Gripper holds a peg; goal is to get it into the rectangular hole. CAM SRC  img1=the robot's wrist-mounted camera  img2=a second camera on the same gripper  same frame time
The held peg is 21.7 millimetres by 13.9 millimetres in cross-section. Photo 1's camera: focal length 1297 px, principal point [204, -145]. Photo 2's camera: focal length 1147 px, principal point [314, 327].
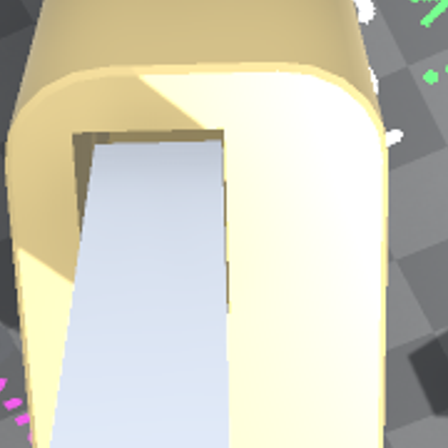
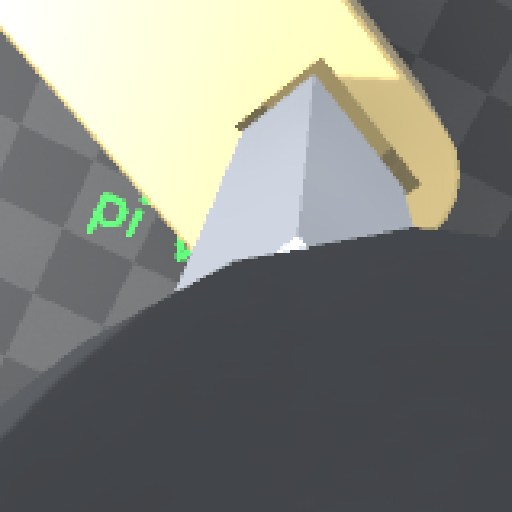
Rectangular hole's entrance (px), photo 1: [153, 225]
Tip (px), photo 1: [162, 226]
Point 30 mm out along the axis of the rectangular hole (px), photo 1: [140, 426]
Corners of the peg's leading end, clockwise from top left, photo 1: [94, 144], [221, 140], [227, 305], [106, 308]
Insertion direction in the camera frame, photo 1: [0.00, -0.34, 0.94]
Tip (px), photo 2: [322, 159]
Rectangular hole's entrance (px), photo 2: [328, 155]
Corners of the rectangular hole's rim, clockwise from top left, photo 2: [234, 125], [321, 56], [421, 184], [335, 249]
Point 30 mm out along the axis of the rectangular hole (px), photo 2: [327, 201]
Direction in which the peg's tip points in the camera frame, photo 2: [0.01, -0.34, 0.94]
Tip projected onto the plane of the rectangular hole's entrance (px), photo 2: [322, 159]
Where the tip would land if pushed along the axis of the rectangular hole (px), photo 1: [162, 225]

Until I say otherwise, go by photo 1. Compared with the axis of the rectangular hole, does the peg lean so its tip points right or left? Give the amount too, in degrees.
0°

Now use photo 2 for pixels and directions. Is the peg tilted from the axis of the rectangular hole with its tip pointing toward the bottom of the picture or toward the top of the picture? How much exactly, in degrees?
0°

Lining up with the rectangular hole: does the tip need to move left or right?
Right
